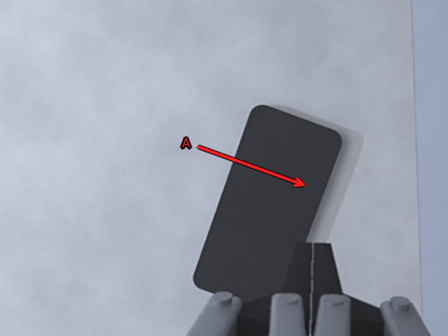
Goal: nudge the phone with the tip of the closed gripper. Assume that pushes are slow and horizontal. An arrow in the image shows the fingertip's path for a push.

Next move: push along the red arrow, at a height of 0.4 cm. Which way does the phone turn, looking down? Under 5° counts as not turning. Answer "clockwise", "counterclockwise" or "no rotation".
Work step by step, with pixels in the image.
The push goes from (198, 147) to (302, 184).
In the image, it goes mostly right.
The center of mass is at (266, 210).
The push's line passes above the center of mass.
Pushing right, above the center of mass, turns it clockwise.
Answer: clockwise
